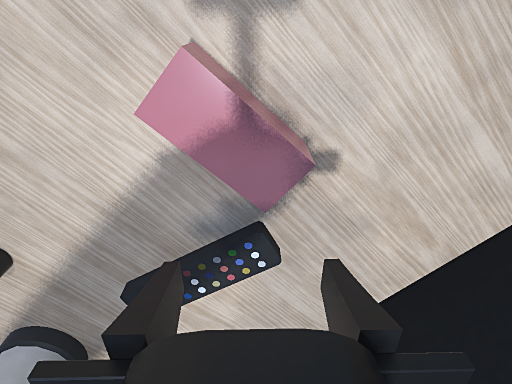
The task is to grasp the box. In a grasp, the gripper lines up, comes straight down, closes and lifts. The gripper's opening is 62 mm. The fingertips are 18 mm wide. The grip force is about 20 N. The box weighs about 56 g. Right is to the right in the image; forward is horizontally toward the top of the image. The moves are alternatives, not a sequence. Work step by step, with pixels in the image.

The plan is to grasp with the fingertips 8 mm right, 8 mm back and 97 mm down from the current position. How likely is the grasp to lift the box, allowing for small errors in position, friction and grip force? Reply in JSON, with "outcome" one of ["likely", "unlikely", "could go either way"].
Open fingertips: (219, 188) and (303, 187)
Their height above the table: 28 mm
Way in: clear.
The fingers overlap it by 16 mm from their tips.
They meet a corner or a slope.
That's too steep for friction to hold.
Answer: {"outcome": "unlikely"}

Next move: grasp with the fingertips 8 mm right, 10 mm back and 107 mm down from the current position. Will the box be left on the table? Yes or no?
Open fingertips: (220, 184) and (301, 183)
Their height above the table: 18 mm
Way in: clear.
The fingers overlap it by 26 mm from their tips.
They meet a corner or a slope.
That's too steep for friction to hold.
Answer: Yes

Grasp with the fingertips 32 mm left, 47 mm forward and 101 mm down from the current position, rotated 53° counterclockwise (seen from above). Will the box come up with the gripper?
Open fingertips: (177, 146) and (228, 69)
Their height above the table: 24 mm
Way in: clear.
The fingers overlap it by 21 mm from their tips.
Width at the pads: 49 mm
Once gripped, the pads press on it head-on.
Weight: about 56 g
Center of mass: (230, 130), 23 mm horizontally from the middle of where it's gripped
The pads can hold that.
Answer: Yes.

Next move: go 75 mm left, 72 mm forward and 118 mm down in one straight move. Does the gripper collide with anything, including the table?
Path of the gripper's tip: (252, 274) to (136, 66)
Height above the table: 124 mm to 7 mm
After 108 mm, a finger hits the box at (223, 102).
Answer: Yes

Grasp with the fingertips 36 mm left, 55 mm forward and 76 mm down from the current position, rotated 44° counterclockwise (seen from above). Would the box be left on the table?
Open fingertips: (154, 144) and (224, 67)
Their height above the table: 48 mm
Way in: clear.
Between the pads: nothing. They close 4 mm short of it.
Answer: Yes.

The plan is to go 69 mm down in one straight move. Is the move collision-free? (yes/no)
Path of the gripper's tip: (252, 274) to (251, 197)
Height above the table: 124 mm to 56 mm
Nothing is in the way.
Answer: yes

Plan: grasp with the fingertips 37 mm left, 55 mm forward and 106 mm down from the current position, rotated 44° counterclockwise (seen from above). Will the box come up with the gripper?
Open fingertips: (164, 129) and (226, 61)
Their height above the table: 19 mm
Way in: clear.
The fingers overlap it by 26 mm from their tips.
Width at the pads: 50 mm
Once gripped, the pads press on it head-on.
Weight: about 56 g
Center of mass: (230, 130), 32 mm horizontally from the middle of where it's gripped
The pads can hold that.
Answer: Yes

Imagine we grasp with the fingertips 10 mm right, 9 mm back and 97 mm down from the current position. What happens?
Open fingertips: (223, 189) and (307, 188)
Their height above the table: 28 mm
Way in: clear.
The fingers overlap it by 16 mm from their tips.
They meet a corner or a slope.
That's too steep for friction to hold.
Answer: It slips out as the fingers close.
